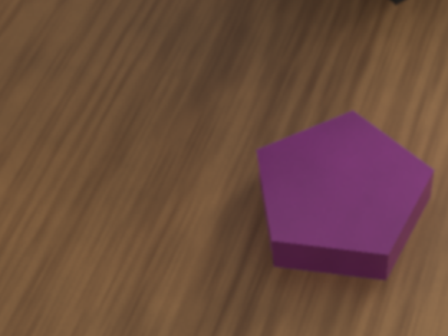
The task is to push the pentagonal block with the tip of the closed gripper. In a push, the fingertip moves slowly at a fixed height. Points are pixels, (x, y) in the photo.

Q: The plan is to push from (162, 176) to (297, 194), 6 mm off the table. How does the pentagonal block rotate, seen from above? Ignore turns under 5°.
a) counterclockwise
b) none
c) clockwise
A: b
